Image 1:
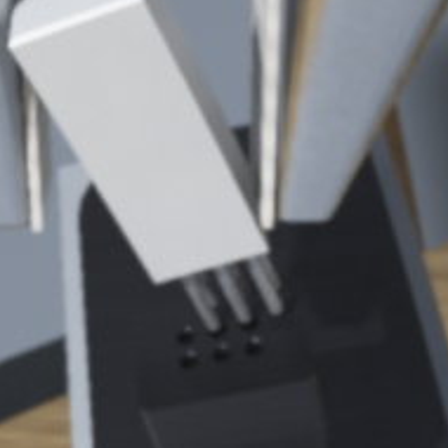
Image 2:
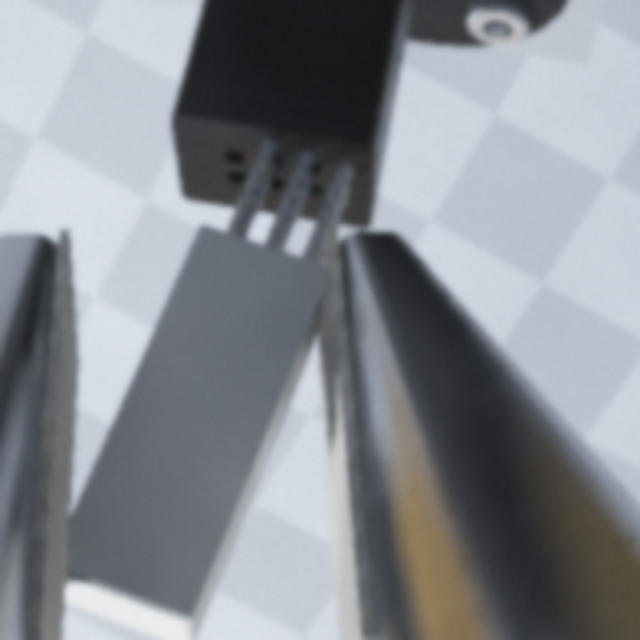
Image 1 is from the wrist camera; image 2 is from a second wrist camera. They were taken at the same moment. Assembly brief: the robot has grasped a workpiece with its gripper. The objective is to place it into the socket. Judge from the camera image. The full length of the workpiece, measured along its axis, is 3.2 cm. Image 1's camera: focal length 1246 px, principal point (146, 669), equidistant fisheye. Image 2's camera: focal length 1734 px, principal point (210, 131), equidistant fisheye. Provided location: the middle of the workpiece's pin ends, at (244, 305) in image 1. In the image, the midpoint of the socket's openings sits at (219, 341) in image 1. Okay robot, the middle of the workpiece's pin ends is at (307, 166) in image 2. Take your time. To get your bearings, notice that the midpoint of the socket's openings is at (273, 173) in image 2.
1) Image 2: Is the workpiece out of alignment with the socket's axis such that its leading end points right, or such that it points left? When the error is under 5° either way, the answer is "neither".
Right

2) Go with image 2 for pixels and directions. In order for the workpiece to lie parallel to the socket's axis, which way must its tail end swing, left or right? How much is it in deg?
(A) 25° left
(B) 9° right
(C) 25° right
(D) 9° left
B
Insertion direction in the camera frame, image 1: [0.23, 0.42, 0.88]
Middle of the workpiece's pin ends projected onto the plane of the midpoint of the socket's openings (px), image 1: (245, 310)

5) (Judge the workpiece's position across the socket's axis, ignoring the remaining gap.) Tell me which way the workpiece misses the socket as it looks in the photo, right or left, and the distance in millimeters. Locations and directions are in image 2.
Right, 2.0 millimeters

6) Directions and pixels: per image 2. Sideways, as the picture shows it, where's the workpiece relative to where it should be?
Too far right
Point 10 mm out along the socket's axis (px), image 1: (192, 252)

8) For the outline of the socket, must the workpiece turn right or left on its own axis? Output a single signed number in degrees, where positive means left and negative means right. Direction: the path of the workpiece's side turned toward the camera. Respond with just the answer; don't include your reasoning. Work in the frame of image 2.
+3

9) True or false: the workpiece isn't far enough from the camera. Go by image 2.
True

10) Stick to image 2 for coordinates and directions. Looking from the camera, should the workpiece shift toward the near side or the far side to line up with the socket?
Far side
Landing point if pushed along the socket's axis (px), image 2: (309, 157)
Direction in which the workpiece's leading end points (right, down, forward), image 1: [0.38, 0.39, 0.84]
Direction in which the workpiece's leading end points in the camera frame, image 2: [0.36, -0.79, 0.49]
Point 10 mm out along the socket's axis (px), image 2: (243, 306)

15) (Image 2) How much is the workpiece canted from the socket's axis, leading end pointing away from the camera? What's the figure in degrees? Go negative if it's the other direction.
-1
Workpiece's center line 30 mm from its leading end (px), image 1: (84, 12)
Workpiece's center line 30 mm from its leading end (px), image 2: (131, 585)
